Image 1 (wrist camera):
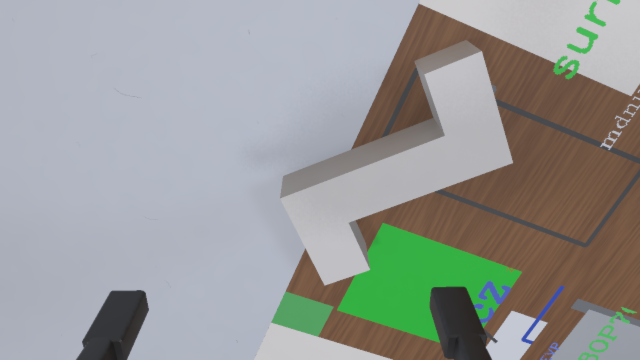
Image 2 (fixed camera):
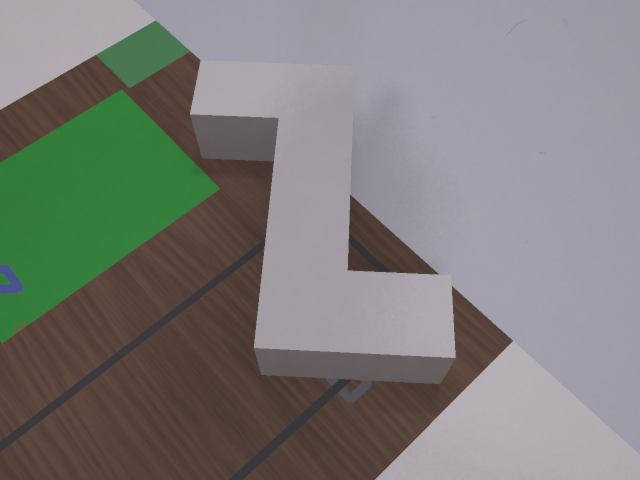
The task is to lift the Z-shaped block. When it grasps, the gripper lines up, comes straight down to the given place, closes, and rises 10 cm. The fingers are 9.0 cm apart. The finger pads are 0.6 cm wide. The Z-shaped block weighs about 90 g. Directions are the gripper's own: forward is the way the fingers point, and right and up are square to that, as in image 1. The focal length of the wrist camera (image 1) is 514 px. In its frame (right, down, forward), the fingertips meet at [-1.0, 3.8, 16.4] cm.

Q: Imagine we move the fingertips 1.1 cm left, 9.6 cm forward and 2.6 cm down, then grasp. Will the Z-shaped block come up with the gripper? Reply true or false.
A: true
